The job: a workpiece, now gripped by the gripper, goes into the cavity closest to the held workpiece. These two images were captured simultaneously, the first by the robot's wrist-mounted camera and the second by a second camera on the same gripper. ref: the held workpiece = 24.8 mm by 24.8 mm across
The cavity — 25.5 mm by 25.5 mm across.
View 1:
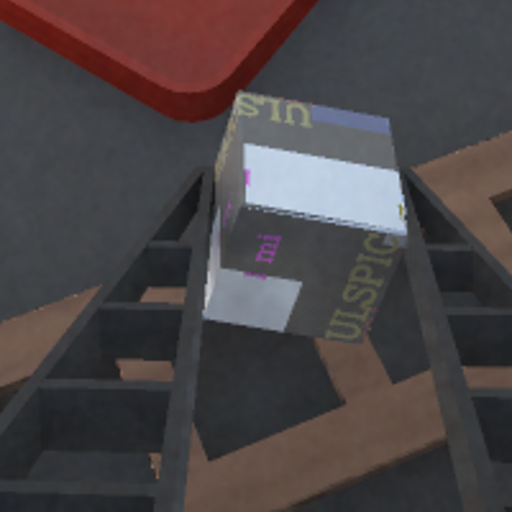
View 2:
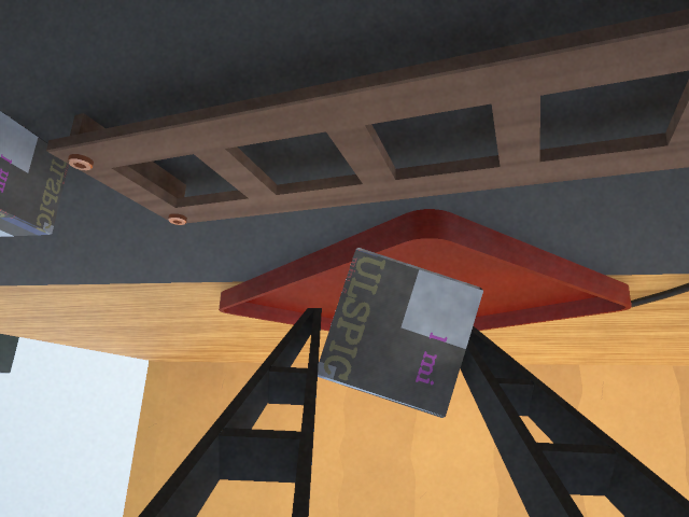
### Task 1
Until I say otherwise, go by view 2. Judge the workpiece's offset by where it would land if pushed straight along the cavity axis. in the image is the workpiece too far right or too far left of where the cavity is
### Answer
too far left
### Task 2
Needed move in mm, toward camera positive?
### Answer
2 mm
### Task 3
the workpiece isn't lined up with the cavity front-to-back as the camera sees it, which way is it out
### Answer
back, away from the camera
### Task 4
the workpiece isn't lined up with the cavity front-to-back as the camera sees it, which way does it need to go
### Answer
forward, toward the camera
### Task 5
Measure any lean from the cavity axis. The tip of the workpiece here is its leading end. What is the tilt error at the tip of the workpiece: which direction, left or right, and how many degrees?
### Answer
Right, 17°
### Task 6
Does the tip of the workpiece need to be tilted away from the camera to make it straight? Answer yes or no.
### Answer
yes
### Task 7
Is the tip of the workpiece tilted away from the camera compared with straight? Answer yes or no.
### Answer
no
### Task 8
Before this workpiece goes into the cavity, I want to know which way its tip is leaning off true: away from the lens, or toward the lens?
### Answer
Toward the lens
